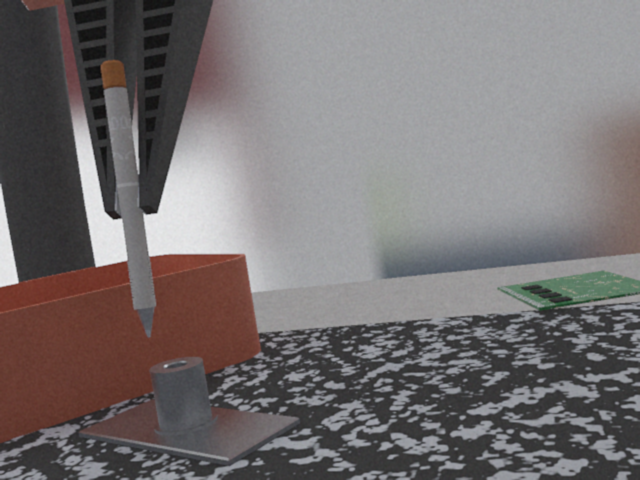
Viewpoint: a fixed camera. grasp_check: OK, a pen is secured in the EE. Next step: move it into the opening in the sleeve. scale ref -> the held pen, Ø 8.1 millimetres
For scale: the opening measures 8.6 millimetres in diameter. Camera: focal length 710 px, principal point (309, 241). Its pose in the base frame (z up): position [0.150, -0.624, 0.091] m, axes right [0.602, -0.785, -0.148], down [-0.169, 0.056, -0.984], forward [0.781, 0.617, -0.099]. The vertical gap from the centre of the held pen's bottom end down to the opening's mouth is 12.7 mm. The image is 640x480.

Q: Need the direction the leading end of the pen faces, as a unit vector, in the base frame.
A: [-0.08, -0.04, -1.00]

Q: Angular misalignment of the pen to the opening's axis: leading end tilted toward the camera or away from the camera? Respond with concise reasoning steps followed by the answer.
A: If it were straight, the pen would be seen about 79° from end-on
It's seen about 84° from end-on
Its tail end leans 84 - 79 = 5° away from the camera, so its leading end points toward the camera
Final answer: Toward

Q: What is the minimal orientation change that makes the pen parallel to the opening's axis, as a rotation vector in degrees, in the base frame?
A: [2, -4, 0]

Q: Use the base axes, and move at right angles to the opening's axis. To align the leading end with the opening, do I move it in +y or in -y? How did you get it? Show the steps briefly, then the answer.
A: Move right ≈ 8.0 mm, along [0.78, -0.62, 0.00]
Move away from the camera ≈ 1.7 mm, along [0.62, 0.78, 0.00]
y: 8.0 × -0.62 + 1.7 × 0.78 = -3.6 mm
Final answer: -y

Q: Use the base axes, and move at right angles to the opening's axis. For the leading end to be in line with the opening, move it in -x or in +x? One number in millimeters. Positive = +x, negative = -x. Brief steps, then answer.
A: Move right ≈ 8.0 mm, along [0.78, -0.62, 0.00]
Move away from the camera ≈ 1.7 mm, along [0.62, 0.78, 0.00]
x: 8.0 × 0.78 + 1.7 × 0.62 = 7.3 mm
Final answer: 7.3
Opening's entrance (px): (176, 364)
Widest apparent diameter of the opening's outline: 23 px
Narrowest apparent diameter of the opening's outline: 5 px
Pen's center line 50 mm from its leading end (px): (131, 204)
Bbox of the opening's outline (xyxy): [164, 361, 187, 368]
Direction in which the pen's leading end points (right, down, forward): [0.13, 0.99, 0.01]
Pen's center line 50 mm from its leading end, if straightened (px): (125, 204)
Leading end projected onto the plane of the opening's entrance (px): (154, 370)
